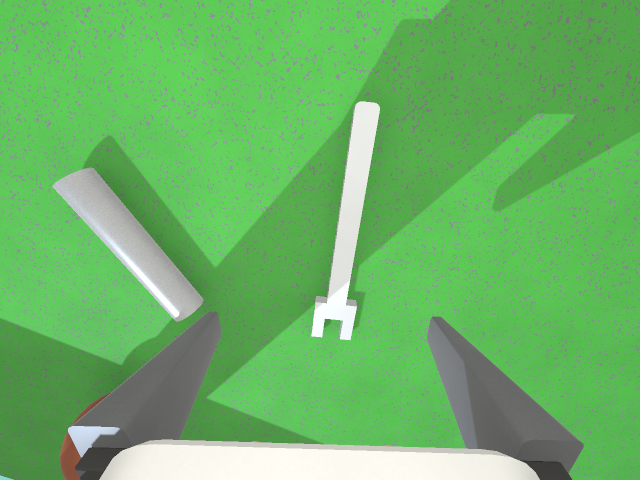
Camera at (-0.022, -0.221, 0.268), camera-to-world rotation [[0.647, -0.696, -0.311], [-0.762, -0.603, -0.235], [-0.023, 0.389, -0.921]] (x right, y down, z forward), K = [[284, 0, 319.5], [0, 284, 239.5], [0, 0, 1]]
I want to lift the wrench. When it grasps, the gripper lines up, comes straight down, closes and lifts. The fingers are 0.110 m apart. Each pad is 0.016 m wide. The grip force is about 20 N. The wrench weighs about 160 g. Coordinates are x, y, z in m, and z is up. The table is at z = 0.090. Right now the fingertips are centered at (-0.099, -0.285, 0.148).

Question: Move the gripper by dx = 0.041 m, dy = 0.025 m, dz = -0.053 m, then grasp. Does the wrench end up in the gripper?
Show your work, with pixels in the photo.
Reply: Open fingertips: (250, 208) and (424, 211)
Their height above the table: 0.005 m
Way in: clear.
The fingers overlap it by 0.003 m from their tips.
Width at the pads: 0.012 m
Once gripped, the pads press on it head-on.
Weight: about 160 g
Center of mass: (344, 248), 0.027 m horizontally from the middle of where it's gripped
The pads can hold that.
Answer: Yes.
